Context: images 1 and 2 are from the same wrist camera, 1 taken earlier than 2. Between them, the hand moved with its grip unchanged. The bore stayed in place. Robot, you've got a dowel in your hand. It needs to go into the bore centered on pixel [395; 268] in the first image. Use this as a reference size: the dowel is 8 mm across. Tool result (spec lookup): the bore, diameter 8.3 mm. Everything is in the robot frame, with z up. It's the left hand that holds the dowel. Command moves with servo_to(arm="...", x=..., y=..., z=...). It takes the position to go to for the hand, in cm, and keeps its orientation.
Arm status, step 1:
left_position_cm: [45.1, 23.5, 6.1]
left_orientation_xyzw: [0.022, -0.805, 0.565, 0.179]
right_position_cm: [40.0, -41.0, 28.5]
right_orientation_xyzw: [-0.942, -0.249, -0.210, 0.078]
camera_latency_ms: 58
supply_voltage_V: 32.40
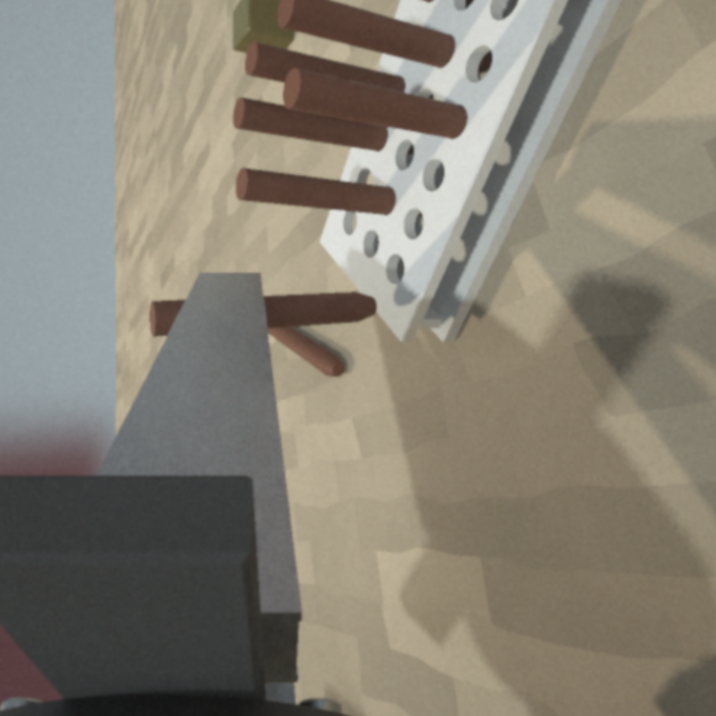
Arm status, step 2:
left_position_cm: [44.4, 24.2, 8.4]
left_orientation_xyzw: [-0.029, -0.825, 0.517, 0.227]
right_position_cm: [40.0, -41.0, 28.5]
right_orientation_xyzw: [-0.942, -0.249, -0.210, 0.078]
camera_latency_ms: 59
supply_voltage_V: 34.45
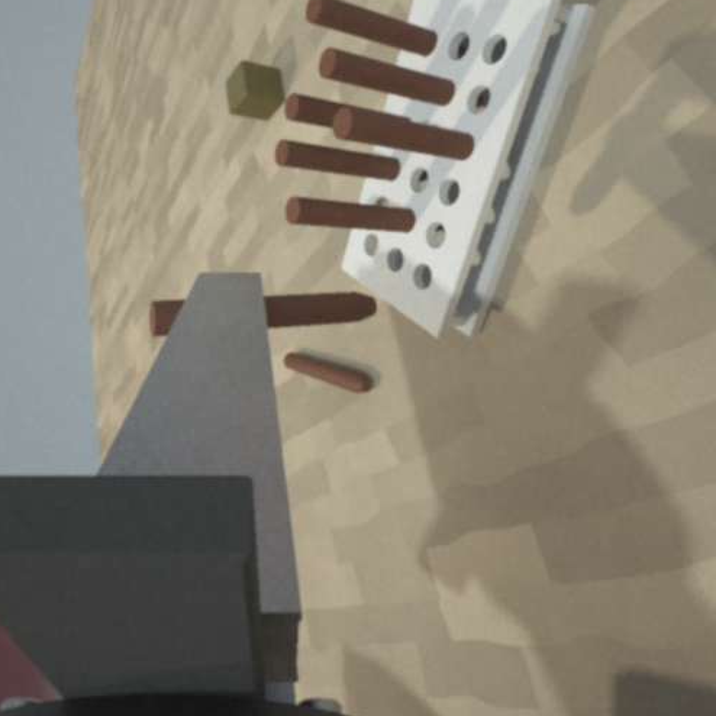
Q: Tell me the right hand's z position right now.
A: 28.5 cm

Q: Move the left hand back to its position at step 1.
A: servo_to(arm="left", x=45.1, y=23.5, z=6.1)

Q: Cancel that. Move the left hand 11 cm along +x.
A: servo_to(arm="left", x=55.4, y=24.2, z=8.4)
